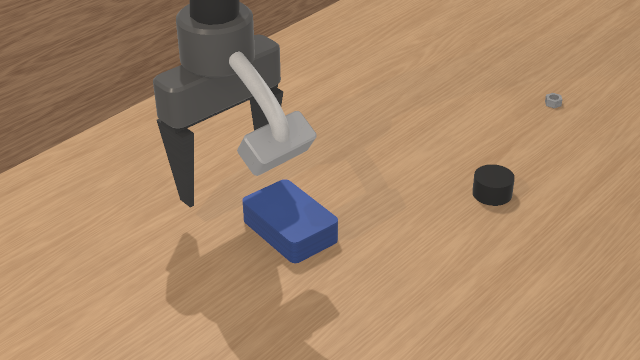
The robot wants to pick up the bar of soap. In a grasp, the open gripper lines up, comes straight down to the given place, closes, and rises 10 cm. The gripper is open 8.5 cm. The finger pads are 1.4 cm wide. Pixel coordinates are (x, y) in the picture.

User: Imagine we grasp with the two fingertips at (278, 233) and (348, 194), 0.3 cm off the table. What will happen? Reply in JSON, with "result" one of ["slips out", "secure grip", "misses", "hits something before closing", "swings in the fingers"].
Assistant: {"result": "hits something before closing"}
